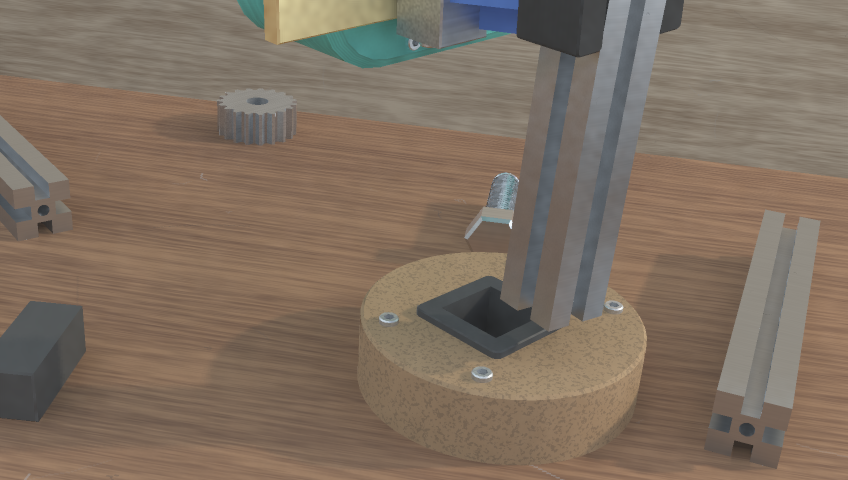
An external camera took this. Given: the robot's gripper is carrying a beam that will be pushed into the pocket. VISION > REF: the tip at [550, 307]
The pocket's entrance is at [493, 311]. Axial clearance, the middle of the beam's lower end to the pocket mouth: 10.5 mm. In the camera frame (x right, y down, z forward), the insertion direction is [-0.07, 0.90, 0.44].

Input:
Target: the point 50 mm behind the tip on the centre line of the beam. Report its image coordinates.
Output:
[581, 137]
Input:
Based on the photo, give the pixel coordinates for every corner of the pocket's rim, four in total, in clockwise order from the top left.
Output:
[441, 307], [490, 286], [544, 314], [495, 338]
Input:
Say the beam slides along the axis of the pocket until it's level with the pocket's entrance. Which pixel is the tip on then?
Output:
[546, 339]
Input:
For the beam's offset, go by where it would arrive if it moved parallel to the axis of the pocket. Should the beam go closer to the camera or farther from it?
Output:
Farther
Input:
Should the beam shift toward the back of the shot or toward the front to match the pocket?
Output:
Toward the back
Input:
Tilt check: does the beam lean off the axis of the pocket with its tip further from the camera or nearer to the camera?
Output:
nearer
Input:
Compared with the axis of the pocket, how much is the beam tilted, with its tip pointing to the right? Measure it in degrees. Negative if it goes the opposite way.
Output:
-2.3
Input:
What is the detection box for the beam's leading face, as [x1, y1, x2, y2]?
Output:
[500, 284, 601, 331]
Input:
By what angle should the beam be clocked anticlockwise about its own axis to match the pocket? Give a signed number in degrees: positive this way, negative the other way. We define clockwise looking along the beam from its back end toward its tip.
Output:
7.9
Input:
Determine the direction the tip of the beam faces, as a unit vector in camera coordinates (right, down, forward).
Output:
[-0.11, 0.90, 0.42]
